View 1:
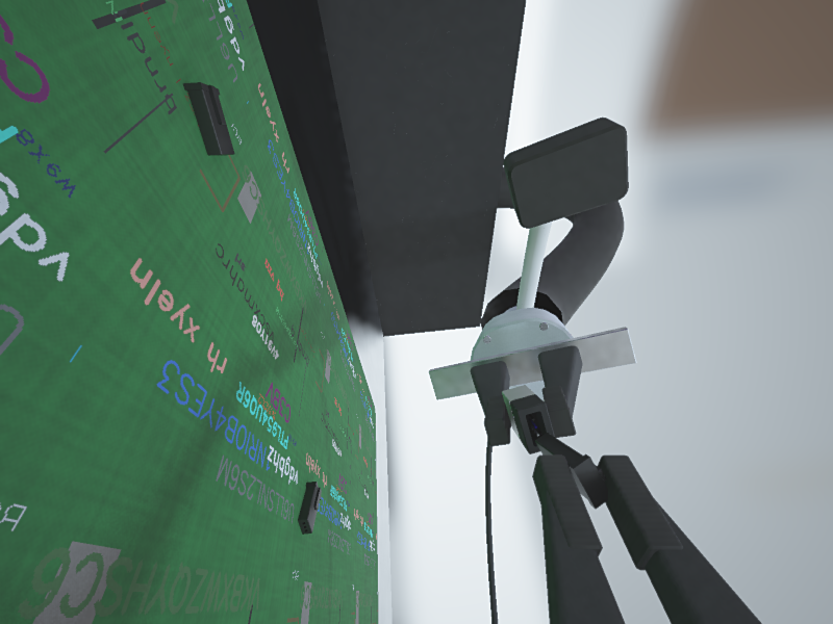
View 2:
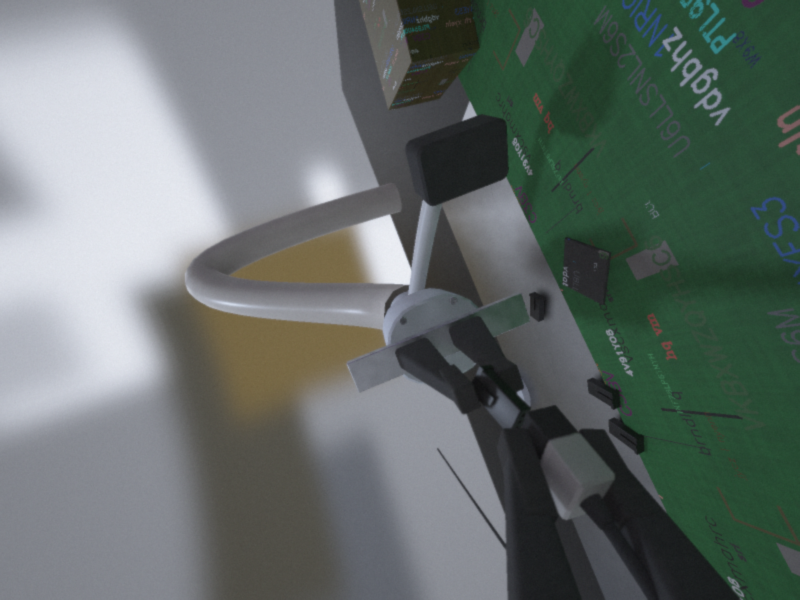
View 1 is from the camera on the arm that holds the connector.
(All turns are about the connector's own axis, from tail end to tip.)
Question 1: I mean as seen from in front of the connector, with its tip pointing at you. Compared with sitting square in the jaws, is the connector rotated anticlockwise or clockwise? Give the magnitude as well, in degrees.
clockwise, 30°
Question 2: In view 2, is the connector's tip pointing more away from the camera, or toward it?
toward
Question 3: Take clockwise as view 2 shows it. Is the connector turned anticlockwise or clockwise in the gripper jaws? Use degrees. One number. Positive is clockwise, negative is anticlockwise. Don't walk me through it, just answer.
+30
